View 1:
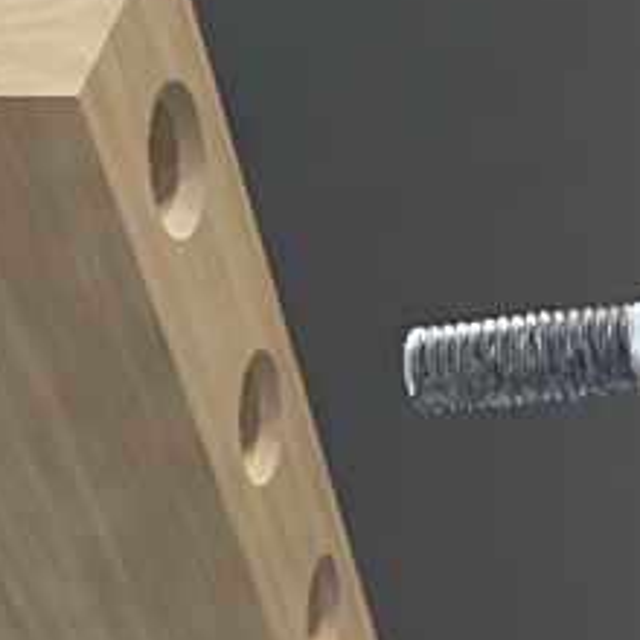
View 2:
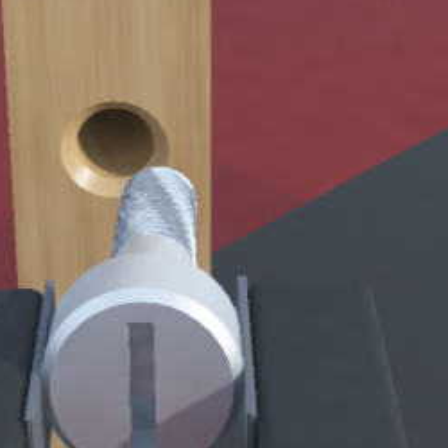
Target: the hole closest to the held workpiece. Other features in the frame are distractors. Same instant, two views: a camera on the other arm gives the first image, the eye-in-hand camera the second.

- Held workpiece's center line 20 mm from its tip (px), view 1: (591, 352)
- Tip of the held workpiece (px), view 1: (420, 371)
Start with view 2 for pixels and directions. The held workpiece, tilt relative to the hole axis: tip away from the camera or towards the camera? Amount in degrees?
Away, 11°
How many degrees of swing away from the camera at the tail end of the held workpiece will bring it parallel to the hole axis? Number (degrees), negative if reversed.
+11
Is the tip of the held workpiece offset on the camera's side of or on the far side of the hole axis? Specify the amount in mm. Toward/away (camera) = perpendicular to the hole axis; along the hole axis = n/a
Camera's side, 2 mm
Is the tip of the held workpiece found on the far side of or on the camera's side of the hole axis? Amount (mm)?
Camera's side, 2 mm
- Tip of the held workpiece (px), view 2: (158, 201)
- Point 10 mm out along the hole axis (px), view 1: (351, 419)
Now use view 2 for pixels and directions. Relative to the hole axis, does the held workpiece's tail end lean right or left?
Left
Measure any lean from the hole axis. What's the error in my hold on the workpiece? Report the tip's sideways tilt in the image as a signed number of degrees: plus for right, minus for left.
2°
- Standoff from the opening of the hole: 17 mm
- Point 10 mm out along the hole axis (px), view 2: (111, 184)
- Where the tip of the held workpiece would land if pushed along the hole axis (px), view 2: (160, 142)
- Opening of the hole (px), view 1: (261, 417)
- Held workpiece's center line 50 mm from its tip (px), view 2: (143, 370)
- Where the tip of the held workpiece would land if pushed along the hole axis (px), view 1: (272, 369)
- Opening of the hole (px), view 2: (114, 150)
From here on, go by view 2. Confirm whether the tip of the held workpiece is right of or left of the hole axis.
Right
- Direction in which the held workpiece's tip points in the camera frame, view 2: [-0.01, -0.19, 0.98]
